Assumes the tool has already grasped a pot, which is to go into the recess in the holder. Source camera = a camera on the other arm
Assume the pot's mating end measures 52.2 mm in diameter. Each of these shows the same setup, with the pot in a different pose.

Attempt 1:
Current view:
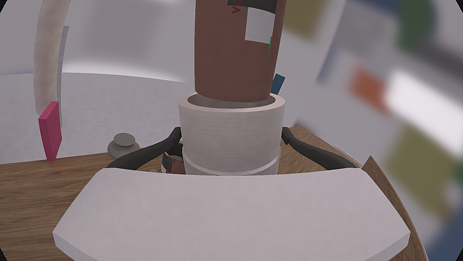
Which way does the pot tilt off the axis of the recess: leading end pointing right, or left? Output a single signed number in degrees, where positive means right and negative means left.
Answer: -5
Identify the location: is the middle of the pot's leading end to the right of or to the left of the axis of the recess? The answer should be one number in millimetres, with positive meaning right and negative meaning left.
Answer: 0.7
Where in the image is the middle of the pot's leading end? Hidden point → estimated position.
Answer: (232, 89)
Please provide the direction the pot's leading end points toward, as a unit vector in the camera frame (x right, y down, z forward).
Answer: [-0.09, 0.87, 0.49]
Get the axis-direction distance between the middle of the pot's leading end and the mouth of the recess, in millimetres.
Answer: 4.6 mm

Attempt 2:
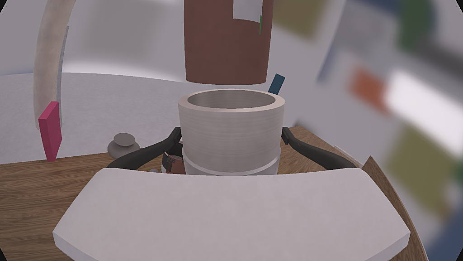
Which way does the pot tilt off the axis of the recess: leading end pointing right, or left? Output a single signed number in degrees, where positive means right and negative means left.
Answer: -2
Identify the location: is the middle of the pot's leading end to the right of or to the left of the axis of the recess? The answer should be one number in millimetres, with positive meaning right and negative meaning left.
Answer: -3.6
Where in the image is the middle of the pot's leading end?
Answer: (226, 78)
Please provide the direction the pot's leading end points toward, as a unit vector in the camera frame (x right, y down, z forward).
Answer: [-0.03, 0.90, 0.44]
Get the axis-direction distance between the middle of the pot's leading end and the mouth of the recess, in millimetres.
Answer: 13.1 mm

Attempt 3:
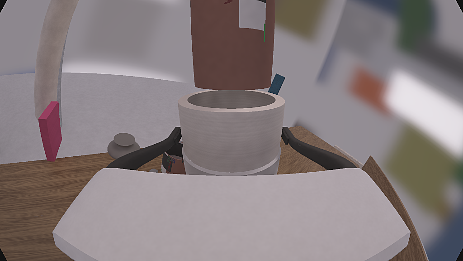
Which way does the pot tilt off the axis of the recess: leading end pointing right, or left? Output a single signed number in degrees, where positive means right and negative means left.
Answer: 0
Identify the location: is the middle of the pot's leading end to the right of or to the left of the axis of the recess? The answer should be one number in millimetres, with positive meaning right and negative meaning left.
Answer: 0.9
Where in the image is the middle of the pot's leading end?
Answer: (232, 84)
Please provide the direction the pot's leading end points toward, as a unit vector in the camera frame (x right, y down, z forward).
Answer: [0.00, 0.92, 0.40]
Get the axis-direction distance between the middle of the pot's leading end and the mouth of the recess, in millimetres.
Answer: 8.5 mm

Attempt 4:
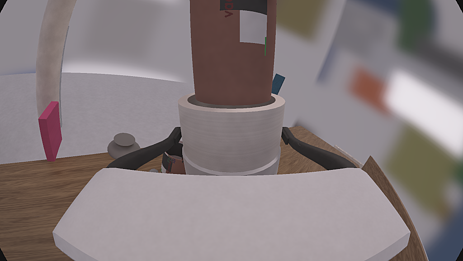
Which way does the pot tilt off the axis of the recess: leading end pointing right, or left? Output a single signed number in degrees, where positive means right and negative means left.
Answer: 0
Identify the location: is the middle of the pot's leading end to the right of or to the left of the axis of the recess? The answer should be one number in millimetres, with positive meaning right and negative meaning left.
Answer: 1.2
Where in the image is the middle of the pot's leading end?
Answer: (233, 95)
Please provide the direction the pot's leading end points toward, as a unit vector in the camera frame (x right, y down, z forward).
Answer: [0.00, 0.92, 0.40]
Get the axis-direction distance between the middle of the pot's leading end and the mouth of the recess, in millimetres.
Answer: 0.4 mm

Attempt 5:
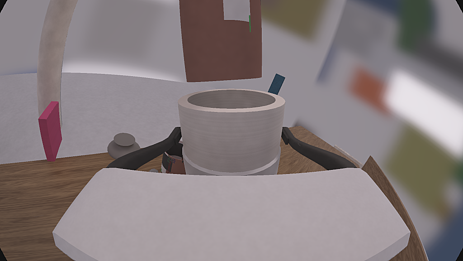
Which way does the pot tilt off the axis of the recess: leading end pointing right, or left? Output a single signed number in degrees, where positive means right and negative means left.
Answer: 3
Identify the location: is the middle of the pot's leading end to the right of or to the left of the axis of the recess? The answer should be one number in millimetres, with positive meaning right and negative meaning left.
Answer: -5.0
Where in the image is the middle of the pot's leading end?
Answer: (224, 78)
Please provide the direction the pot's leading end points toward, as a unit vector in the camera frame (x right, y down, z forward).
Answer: [0.05, 0.93, 0.37]
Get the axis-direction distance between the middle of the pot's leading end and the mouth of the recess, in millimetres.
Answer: 12.6 mm

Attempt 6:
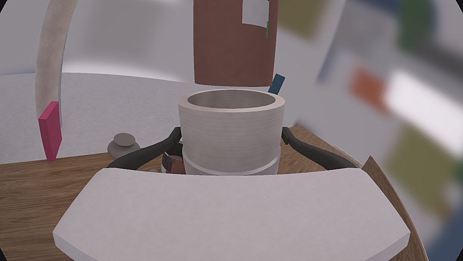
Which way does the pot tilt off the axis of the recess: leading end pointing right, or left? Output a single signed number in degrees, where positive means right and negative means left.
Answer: -2
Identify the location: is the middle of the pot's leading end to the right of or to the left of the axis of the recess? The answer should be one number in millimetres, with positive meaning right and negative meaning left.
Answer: 1.3
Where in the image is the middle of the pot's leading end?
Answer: (233, 82)
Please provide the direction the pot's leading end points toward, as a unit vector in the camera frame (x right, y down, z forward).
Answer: [-0.03, 0.93, 0.38]
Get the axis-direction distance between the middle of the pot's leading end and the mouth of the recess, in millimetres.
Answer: 10.0 mm
